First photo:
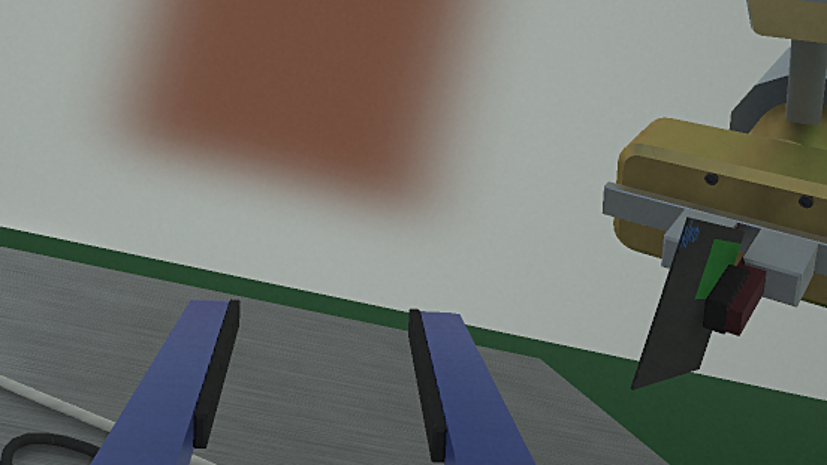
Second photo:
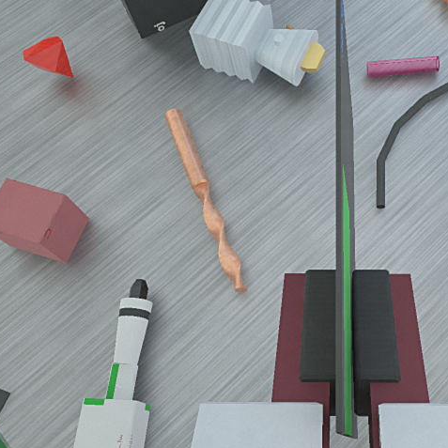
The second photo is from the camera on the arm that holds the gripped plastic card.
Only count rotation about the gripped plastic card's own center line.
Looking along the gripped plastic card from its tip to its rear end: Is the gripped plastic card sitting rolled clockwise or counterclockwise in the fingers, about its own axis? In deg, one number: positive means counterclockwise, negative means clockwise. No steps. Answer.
-4
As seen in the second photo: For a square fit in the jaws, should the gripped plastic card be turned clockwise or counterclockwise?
clockwise
